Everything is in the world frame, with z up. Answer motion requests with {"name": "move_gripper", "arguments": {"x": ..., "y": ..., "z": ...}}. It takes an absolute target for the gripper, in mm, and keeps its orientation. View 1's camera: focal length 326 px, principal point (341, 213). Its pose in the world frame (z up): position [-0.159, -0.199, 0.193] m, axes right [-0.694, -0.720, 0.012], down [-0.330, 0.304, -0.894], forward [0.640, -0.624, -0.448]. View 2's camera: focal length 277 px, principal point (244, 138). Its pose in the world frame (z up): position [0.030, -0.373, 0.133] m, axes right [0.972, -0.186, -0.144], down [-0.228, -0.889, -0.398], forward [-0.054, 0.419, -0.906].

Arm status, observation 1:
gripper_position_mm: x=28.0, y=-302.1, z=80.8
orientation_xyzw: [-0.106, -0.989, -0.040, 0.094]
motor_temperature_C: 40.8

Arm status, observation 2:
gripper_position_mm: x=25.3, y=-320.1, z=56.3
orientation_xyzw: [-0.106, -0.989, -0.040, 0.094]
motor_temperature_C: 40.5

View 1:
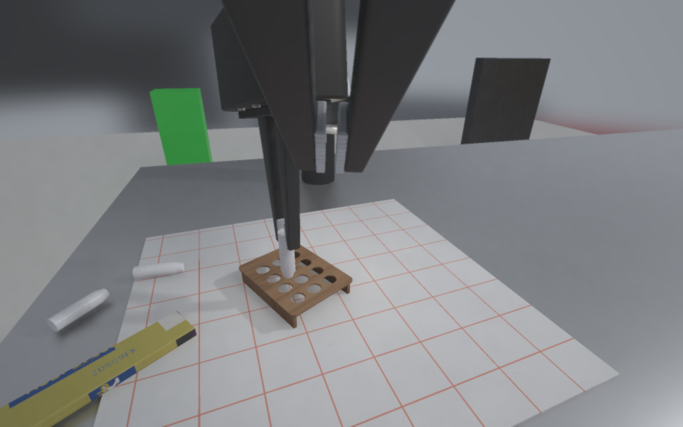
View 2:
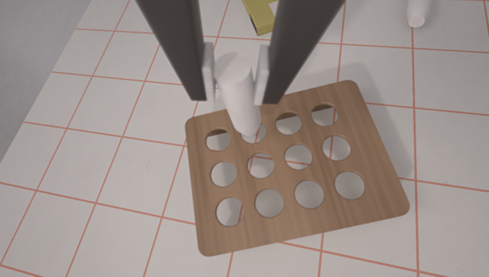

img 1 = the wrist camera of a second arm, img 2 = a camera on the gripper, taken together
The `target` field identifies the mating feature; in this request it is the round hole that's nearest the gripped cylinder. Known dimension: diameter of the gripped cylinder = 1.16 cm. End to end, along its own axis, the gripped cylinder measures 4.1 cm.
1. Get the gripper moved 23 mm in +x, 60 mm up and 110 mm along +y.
{"name": "move_gripper", "arguments": {"x": 48.3, "y": -210.1, "z": 116.3}}

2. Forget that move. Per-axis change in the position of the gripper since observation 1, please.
x=-2.7, y=-18.0, z=-24.5
